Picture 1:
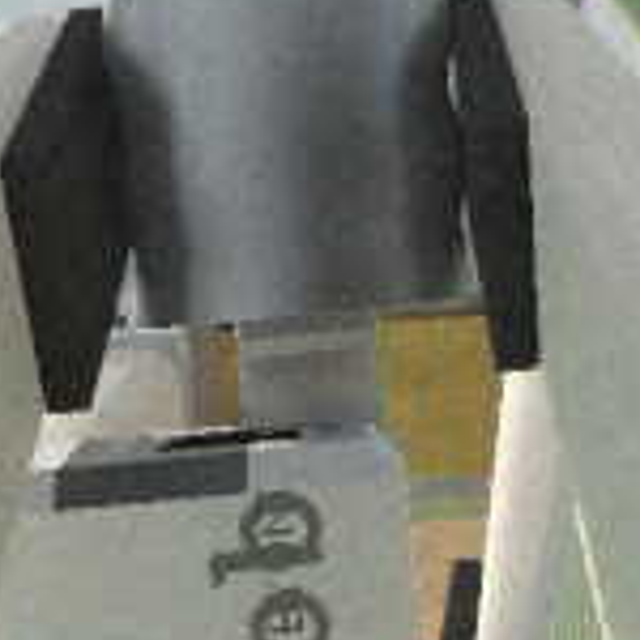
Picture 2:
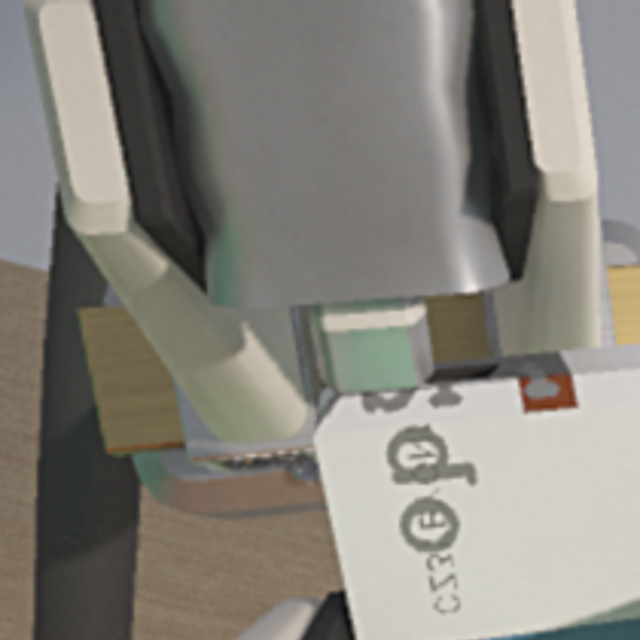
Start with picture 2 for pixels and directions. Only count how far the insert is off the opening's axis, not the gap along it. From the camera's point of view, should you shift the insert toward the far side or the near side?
The far side
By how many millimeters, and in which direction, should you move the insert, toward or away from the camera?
1.6 mm away from the camera
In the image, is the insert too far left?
Yes
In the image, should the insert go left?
No
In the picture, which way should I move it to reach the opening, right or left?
right
